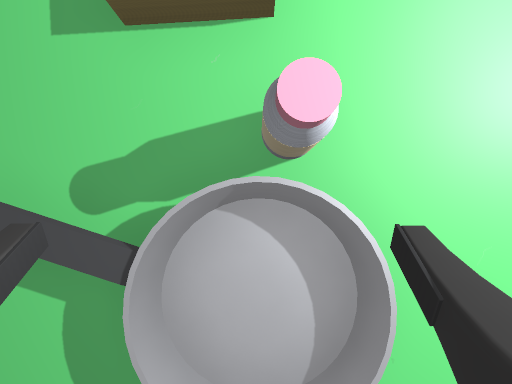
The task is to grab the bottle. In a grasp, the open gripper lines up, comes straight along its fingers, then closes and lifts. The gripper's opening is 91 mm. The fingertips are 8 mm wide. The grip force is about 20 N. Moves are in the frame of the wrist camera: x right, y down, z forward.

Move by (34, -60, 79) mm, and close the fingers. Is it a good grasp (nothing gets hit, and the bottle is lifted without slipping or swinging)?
Yes.

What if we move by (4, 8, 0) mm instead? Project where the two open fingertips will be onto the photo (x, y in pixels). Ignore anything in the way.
(61, 263) and (408, 265)

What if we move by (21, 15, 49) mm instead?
(170, 257) and (401, 258)

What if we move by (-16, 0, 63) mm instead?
(91, 217) and (302, 218)

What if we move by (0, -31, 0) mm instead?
(45, 115) and (392, 116)

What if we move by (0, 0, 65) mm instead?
(129, 216) and (337, 218)

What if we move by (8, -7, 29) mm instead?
(118, 204) and (385, 205)

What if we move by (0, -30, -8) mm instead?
(26, 112) and (404, 114)
